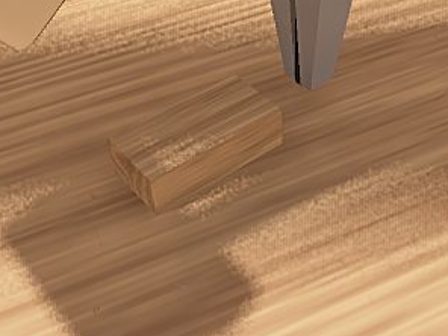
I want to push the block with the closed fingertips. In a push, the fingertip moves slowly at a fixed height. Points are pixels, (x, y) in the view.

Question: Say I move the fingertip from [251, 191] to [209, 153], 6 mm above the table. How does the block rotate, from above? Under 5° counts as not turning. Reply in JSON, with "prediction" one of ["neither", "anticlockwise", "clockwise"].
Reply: {"prediction": "neither"}
